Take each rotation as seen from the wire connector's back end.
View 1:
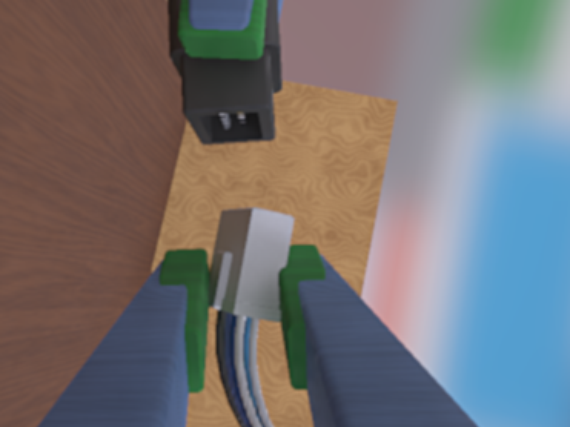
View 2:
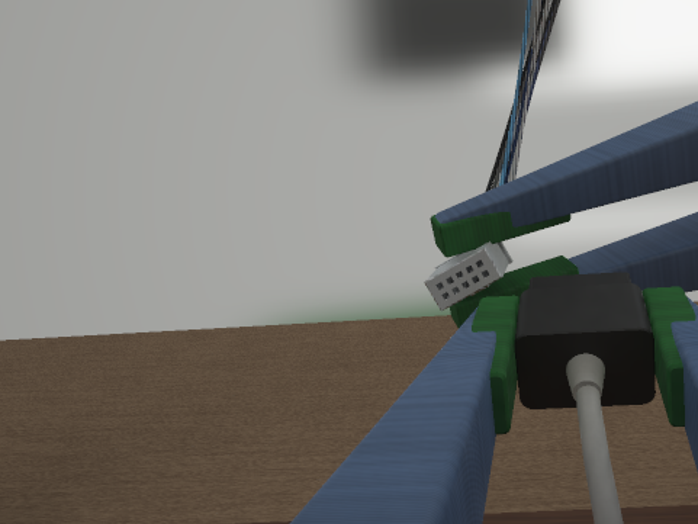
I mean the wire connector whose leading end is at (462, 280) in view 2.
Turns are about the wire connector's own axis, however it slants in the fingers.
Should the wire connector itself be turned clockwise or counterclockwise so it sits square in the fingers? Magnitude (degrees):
counterclockwise, 22 deg
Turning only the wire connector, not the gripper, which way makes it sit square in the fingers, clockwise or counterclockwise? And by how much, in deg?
counterclockwise, 22 deg
